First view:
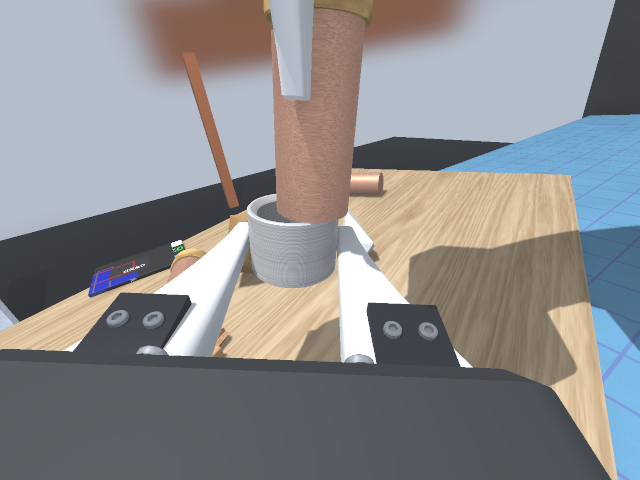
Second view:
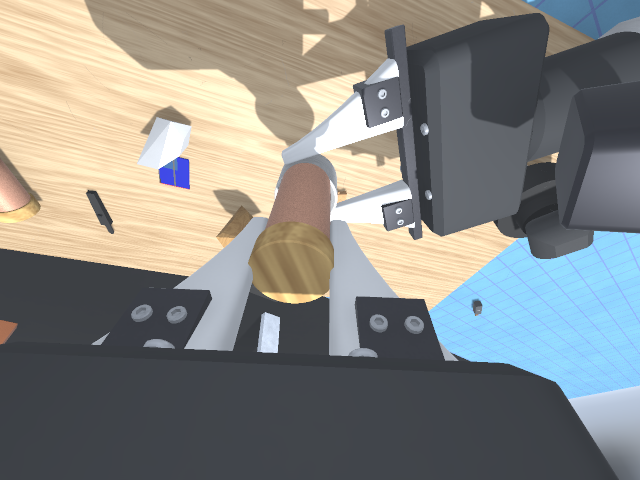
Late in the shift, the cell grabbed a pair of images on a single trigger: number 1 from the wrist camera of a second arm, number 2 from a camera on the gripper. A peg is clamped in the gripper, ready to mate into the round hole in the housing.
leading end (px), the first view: (312, 208)
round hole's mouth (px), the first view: (293, 206)
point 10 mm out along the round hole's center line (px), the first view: (293, 178)
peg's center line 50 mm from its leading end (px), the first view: (318, 30)
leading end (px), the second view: (306, 186)
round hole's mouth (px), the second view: (305, 199)
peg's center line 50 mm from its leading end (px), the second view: (295, 251)
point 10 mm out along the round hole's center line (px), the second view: (304, 209)
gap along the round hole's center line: 0.2 mm
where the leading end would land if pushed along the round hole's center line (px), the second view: (306, 186)
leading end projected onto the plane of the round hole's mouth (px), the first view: (312, 209)
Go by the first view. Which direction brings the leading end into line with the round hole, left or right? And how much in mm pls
left, 6.6 mm
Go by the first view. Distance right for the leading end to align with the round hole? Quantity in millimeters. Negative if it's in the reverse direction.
-6.6
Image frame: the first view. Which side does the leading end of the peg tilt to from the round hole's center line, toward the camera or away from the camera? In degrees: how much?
0°
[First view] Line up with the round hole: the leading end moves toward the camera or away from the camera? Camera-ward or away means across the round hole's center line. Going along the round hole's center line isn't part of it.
away
